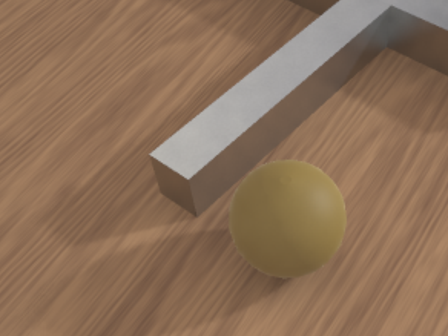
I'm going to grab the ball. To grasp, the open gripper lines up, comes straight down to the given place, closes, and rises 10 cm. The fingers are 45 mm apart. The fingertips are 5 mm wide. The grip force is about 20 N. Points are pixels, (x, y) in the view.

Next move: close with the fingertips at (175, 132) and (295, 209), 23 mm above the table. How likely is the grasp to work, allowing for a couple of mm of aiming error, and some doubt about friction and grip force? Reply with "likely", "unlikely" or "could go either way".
unlikely
